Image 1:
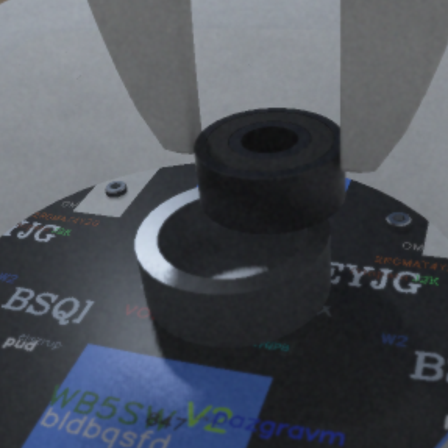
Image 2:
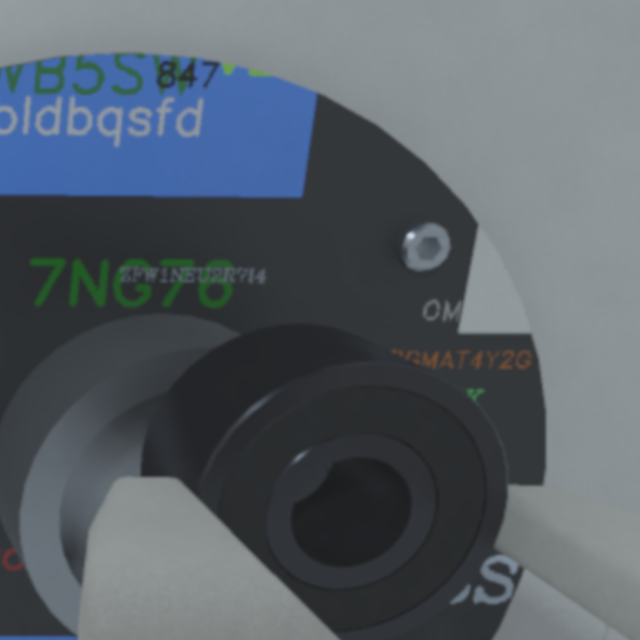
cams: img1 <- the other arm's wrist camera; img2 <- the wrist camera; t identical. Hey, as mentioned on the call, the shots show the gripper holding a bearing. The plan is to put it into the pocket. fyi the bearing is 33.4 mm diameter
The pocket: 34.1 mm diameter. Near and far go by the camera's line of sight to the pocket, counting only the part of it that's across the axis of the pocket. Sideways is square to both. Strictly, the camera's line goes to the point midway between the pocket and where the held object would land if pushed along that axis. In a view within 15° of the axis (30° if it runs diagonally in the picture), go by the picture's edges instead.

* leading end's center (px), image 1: (272, 192)
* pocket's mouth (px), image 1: (231, 231)
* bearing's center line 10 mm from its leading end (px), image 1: (270, 153)
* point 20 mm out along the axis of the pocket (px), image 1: (223, 152)
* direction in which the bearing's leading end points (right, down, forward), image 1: [-0.03, 0.83, 0.56]
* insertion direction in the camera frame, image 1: [-0.03, 0.83, 0.56]
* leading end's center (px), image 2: (280, 458)
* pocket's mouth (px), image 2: (193, 512)
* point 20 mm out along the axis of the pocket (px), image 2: (279, 603)
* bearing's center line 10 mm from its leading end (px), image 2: (330, 497)
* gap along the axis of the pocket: 5.1 mm
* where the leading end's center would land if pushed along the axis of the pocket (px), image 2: (258, 440)
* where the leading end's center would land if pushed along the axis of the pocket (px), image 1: (273, 211)
